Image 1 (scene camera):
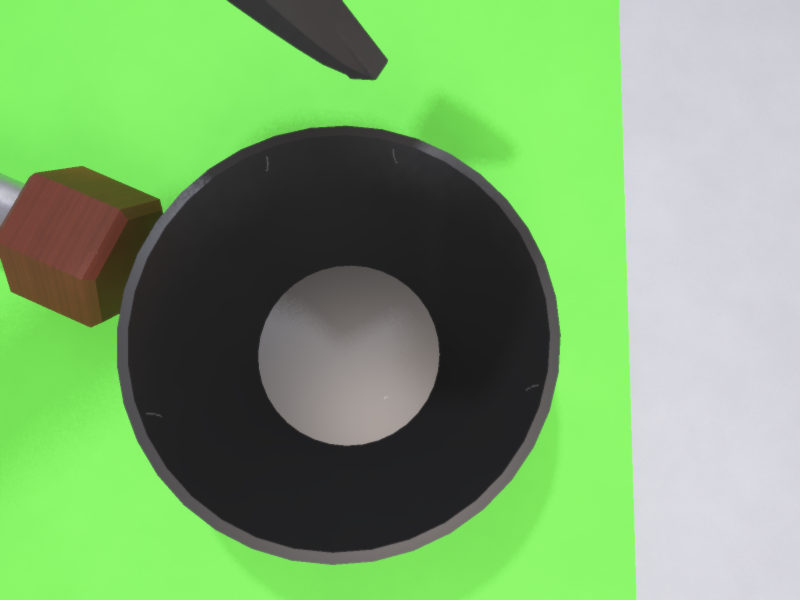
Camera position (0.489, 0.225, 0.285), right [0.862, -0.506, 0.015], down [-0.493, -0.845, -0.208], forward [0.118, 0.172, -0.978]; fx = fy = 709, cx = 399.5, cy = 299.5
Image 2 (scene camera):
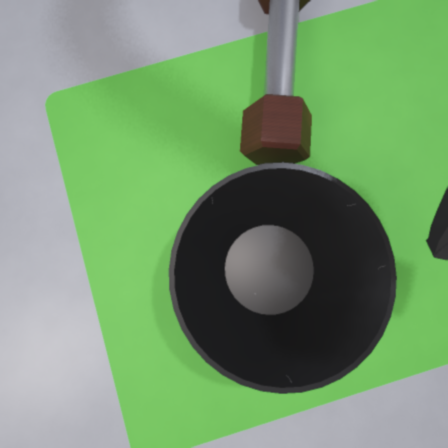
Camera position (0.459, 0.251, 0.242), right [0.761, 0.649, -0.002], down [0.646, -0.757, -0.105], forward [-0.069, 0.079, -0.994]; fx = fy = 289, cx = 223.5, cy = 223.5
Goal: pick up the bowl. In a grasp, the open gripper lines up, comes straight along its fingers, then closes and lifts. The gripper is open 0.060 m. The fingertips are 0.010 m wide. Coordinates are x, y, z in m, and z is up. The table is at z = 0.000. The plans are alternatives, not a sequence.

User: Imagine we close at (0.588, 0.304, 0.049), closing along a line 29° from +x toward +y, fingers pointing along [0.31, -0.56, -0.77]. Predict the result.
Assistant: A finger hits the bowl on the way in.

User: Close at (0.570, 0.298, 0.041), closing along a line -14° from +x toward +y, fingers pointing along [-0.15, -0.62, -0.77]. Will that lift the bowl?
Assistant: No
